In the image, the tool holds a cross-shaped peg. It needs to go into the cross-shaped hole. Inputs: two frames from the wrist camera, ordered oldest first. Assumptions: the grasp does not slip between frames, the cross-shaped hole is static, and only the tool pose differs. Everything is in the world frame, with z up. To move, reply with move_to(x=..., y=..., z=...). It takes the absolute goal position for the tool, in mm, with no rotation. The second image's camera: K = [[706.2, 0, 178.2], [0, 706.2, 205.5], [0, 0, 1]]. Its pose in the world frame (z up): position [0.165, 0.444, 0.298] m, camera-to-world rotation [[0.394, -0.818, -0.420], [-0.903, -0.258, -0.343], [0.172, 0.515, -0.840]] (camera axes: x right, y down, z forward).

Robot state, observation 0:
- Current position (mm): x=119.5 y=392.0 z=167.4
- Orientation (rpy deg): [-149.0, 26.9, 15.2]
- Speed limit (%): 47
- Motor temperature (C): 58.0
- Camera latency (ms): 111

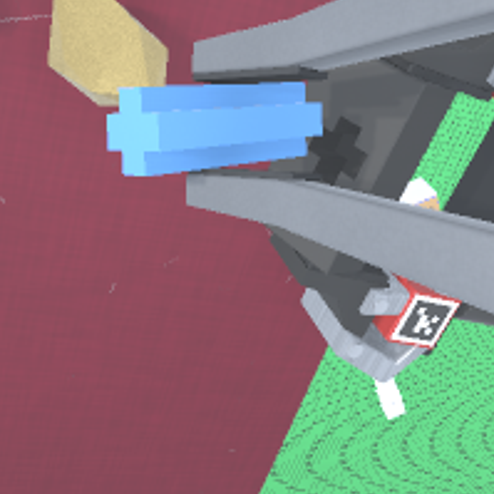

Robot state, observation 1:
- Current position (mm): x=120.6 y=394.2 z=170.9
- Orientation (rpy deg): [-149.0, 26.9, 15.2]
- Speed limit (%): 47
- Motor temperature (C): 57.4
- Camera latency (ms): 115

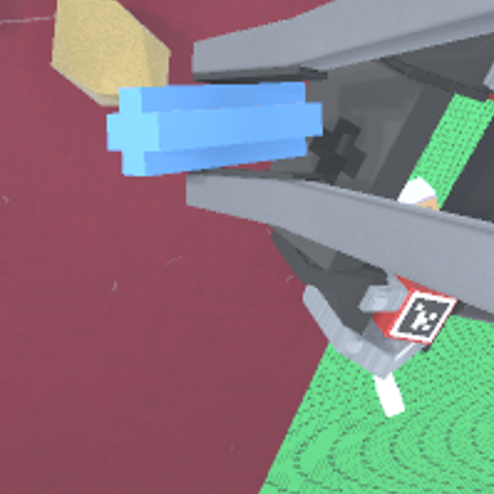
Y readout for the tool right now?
394.2

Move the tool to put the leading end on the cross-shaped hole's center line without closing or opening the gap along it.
move_to(x=113.0, y=394.7, z=170.0)

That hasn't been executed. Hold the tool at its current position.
move_to(x=120.6, y=394.2, z=170.9)
